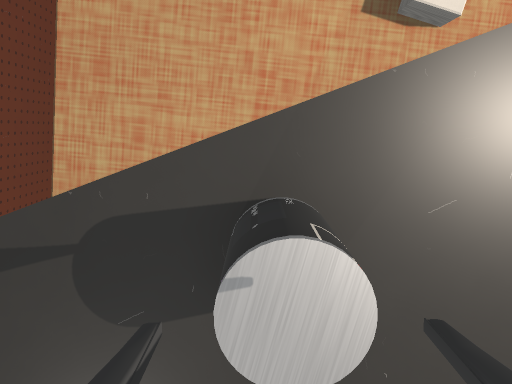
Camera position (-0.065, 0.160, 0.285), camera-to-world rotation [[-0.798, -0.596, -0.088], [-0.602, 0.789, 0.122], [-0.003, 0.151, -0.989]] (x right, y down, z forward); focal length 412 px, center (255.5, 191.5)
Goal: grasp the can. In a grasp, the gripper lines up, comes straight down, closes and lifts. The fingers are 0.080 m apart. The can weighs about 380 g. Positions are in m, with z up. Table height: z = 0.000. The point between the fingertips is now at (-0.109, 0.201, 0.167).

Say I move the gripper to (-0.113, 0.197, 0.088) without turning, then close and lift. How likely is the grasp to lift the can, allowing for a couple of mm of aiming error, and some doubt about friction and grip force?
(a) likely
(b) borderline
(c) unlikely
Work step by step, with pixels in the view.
Open fingertips: (208, 250) and (370, 248)
Their height above the table: 0.088 m
Way in: clear.
The fingers overlap it by 0.022 m from their tips.
They meet a corner or a slope.
That's too steep for friction to hold.
Answer: c
